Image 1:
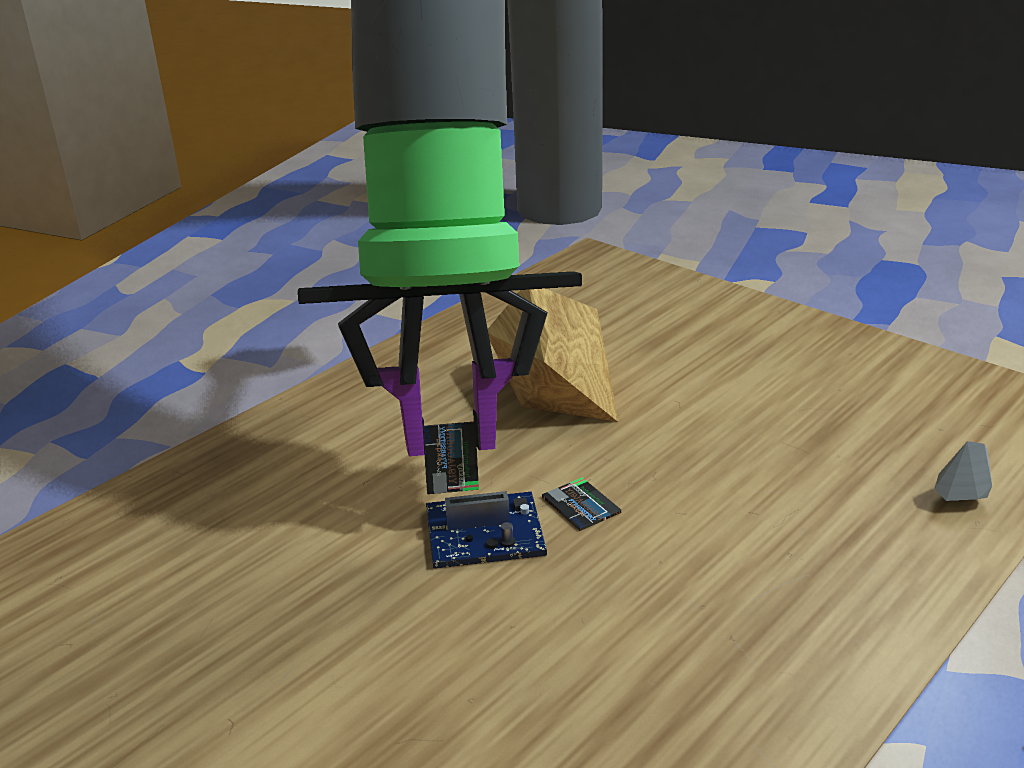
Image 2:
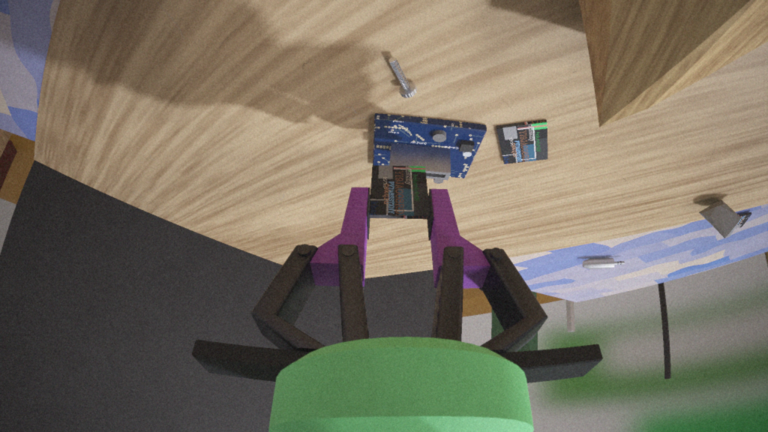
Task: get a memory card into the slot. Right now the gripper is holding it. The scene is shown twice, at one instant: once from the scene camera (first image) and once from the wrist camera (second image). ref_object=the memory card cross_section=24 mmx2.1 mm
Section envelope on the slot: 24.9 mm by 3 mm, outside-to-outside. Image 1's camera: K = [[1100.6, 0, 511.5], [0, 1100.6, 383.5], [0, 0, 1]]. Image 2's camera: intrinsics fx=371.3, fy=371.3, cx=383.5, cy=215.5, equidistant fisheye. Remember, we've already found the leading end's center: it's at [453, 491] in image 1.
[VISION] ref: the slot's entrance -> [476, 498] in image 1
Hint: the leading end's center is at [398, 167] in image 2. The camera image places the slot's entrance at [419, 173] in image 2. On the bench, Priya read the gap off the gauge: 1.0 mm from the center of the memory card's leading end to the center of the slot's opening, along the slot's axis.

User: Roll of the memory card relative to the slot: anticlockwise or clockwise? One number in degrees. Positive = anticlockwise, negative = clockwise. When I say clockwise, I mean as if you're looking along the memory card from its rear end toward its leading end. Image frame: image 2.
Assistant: 3
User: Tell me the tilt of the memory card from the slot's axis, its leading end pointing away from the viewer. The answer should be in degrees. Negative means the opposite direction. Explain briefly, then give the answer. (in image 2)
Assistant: If it were straight, the memory card would be seen about 59° from end-on
It's seen about 38° from end-on
Its rear end leans 59 - 38 = 21° toward the viewer, so its leading end points away from the viewer
=> 21
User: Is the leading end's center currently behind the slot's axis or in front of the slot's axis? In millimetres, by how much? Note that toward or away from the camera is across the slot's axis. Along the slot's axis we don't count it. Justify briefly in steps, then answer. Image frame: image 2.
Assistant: Image 2: leading end at [398, 167], slot at [419, 173]
Image 1: leading end at [453, 491], slot at [476, 498]
Let g be the gap along the axis, d the offset away from image 2's camera, and s the offset to the right in image 2
s ≈ -9.8 mm
In image 2 it looks -2.8 mm out along the axis: 0.86 g + 0.51 d + 0.02 s = -2.8
In image 1 it looks 4.0 mm out along the axis: 0.8 g - 0.59 d + 0.09 s = 4.0
Solving: g = 1.0 mm, d = -6.9 mm
=> In front, 6.9 mm
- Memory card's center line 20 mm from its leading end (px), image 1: [450, 449]
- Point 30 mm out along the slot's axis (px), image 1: [473, 444]
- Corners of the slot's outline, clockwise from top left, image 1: [449, 499], [503, 494], [503, 497], [449, 503]
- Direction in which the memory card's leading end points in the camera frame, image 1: [0.05, 0.98, 0.17]
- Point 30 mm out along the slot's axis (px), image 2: [417, 233]
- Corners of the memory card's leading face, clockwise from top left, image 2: [372, 164], [425, 166], [424, 169], [372, 168]
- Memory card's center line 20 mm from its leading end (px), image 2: [399, 196]
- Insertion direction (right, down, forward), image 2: [0.07, -0.91, 0.40]
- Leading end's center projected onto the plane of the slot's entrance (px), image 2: [398, 165]
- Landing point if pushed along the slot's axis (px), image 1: [453, 493]
